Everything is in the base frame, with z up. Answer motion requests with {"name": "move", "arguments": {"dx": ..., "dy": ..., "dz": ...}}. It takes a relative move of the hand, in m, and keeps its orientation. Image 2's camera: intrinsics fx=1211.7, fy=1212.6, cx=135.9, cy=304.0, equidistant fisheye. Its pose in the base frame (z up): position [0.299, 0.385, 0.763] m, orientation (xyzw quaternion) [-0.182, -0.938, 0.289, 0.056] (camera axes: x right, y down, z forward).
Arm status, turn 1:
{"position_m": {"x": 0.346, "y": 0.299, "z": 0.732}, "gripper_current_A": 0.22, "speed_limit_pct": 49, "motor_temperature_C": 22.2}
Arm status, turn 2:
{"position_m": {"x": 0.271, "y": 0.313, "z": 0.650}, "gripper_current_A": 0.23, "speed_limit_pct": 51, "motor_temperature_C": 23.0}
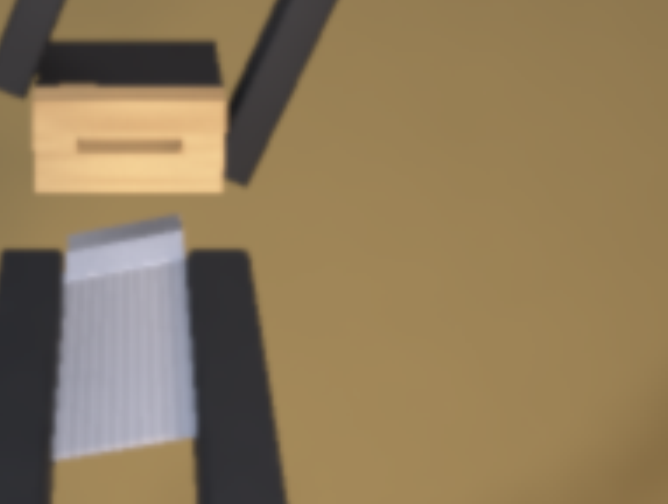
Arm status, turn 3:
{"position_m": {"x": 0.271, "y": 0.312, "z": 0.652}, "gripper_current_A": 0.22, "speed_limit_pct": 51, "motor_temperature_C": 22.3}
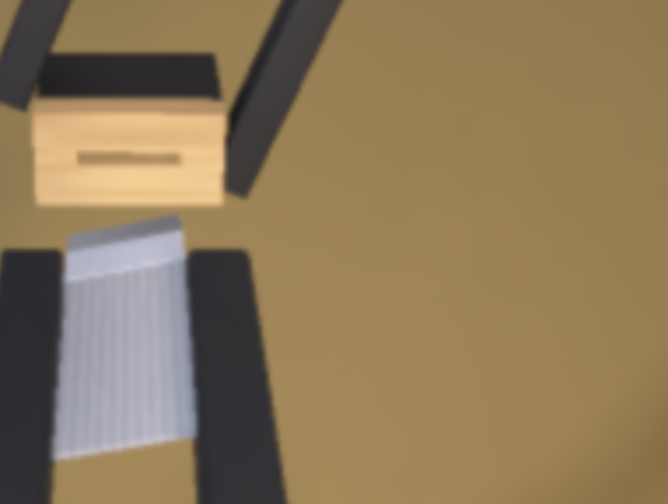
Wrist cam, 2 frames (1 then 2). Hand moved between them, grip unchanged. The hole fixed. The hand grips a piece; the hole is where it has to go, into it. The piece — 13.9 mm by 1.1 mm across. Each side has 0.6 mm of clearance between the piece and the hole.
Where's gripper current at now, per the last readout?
0.22 A
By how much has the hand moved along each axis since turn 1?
{"x": -0.075, "y": 0.013, "z": -0.080}
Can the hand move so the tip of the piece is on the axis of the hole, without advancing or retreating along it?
{"name": "move", "arguments": {"dx": 0.000, "dy": 0.002, "dz": -0.006}}
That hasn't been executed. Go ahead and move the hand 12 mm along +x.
{"name": "move", "arguments": {"dx": 0.012, "dy": 0.000, "dz": 0.000}}
